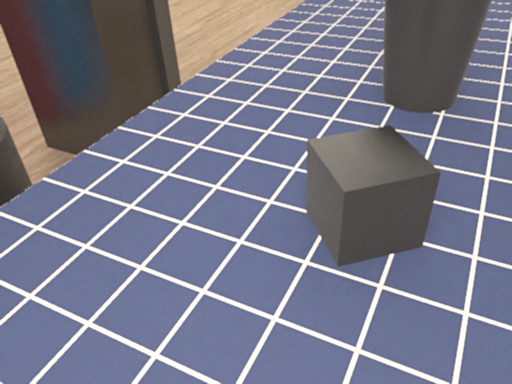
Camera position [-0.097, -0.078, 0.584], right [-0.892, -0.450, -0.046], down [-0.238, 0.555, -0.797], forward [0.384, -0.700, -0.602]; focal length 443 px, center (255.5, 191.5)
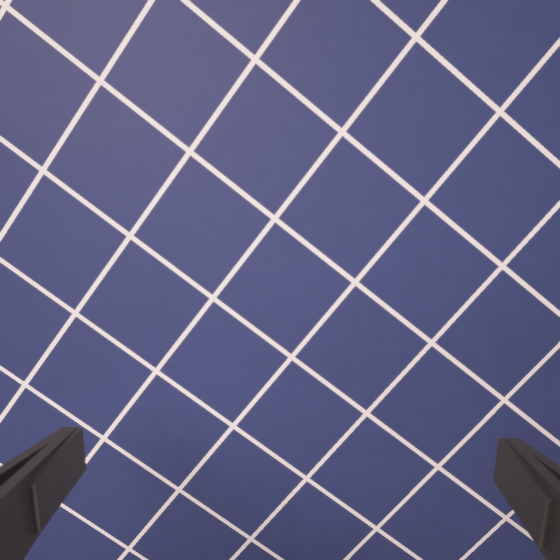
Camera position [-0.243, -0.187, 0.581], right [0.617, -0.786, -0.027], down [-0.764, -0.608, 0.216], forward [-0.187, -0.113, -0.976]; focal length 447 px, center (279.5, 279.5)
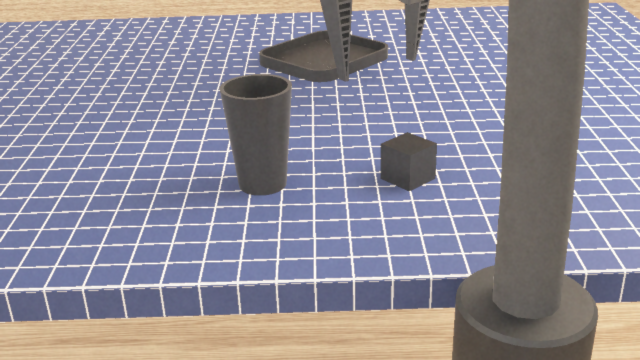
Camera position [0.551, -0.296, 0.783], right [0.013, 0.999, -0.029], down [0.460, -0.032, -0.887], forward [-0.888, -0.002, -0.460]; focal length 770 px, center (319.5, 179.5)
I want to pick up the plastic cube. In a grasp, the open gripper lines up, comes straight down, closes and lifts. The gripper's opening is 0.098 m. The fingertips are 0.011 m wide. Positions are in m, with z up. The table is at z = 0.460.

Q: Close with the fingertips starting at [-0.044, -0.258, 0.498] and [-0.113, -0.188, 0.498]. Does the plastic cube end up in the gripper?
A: No
